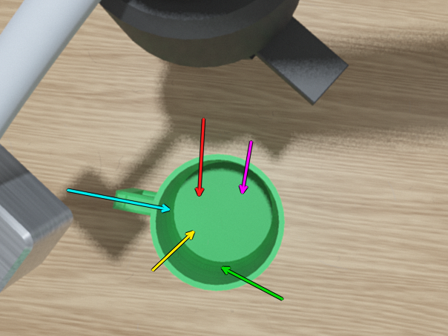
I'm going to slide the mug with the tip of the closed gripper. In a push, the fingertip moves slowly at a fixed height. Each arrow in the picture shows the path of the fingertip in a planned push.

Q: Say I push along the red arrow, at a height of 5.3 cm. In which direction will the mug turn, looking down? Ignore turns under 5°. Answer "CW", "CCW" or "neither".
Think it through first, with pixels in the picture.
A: The push goes from (203, 119) to (199, 194).
In the picture, it goes mostly down.
The center of mass is at (213, 213).
The push's line passes left of the center of mass.
Pushing down, left of the center of mass, turns it counterclockwise.
Answer: CCW
